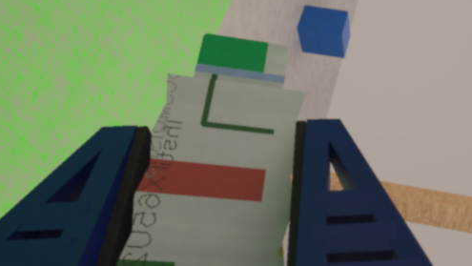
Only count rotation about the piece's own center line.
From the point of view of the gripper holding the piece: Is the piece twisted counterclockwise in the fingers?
no
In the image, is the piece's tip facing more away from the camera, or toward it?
away
